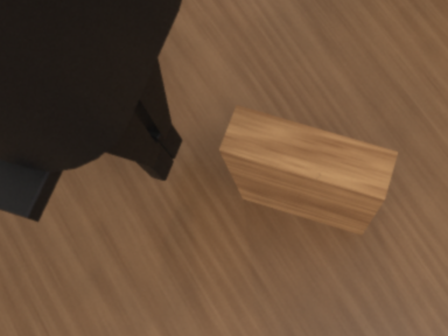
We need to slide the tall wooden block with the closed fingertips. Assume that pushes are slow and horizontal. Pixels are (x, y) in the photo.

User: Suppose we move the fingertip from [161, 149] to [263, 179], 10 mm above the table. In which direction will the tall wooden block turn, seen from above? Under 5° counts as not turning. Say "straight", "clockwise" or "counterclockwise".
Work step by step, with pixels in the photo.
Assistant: In the photo, it goes mostly right.
The center of mass is at [308, 179]. Projected to the push's height, it's at [307, 193].
The push's line passes through the center of mass.
Pushing right, through the center of mass, slides it with almost no turn.
Answer: straight
